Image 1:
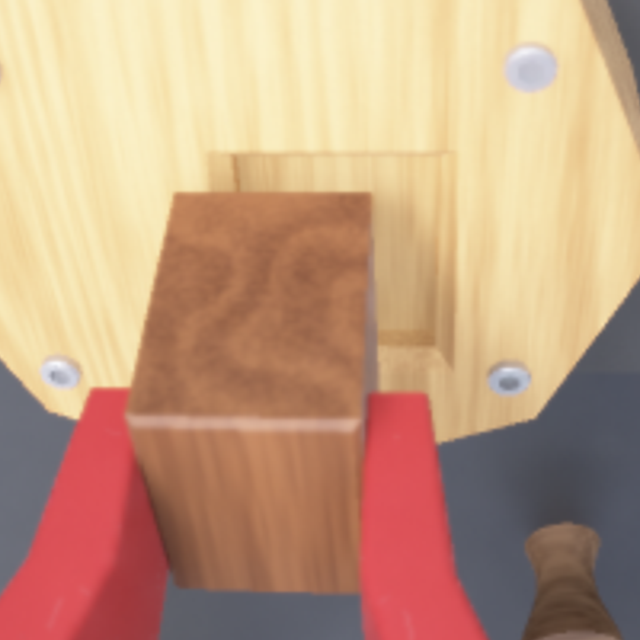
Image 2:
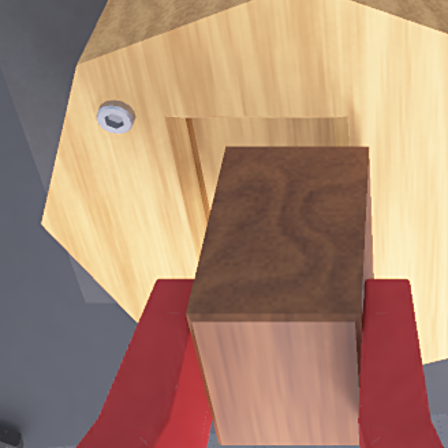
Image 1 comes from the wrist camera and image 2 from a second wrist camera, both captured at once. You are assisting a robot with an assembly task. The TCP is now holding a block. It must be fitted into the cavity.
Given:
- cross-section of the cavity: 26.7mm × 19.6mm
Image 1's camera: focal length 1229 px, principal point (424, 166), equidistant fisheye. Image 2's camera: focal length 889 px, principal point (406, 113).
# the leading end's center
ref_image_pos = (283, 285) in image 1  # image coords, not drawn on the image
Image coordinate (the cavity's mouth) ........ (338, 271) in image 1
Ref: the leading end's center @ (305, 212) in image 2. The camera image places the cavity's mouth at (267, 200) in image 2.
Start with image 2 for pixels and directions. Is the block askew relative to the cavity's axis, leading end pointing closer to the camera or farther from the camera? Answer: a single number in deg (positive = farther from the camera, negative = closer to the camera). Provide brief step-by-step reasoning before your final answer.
Leading end at (305, 212)
20 mm back along its center line: (290, 332)
If it were straight, that would be at (290, 332)
The difference has a component of 0.0 px closer to the camera
At about 5.09 px/mm, that's 0.0 / 5.09 = 0.0 mm
Its rear end leans asin(0.0 / 20) = 0° that way
=> 0
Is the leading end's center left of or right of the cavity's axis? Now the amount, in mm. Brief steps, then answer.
Leading end at (305, 212), cavity at (267, 200)
Gap along the axis ≈ 2.2 mm
Pushed straight in, it lands at (306, 201)
Its miss has a component of 38.5 px right
Scale that way ≈ 7.21 px/mm
Offset = 38.5 / 7.21 = 5.3 mm
=> Right, 5.3 mm
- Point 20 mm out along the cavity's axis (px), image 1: (327, 427)
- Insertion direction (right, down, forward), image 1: [0.00, -0.63, 0.77]
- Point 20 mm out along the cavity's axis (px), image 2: (247, 316)
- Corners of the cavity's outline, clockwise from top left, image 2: (182, 127), (332, 127), (342, 263), (211, 263)
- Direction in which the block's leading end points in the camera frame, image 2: [0.00, -0.63, 0.77]
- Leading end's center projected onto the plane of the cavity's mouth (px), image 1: (285, 270)
